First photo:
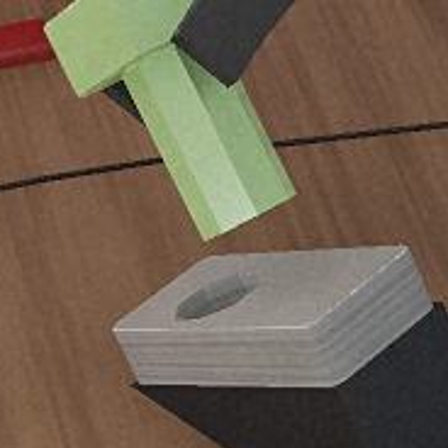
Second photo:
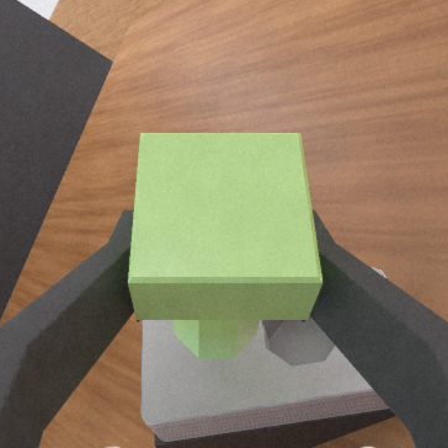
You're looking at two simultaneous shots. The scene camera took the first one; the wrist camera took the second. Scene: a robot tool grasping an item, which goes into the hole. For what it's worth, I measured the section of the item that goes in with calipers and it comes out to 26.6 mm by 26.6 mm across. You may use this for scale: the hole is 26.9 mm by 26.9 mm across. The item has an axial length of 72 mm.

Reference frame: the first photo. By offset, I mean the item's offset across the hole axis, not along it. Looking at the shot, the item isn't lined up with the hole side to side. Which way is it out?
Right
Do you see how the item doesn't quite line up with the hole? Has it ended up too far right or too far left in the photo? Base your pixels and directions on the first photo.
It's ended up too far right.
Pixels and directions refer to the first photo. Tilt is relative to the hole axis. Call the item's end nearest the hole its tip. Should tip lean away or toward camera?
away
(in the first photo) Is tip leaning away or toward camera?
toward
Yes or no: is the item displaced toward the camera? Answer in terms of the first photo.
Yes
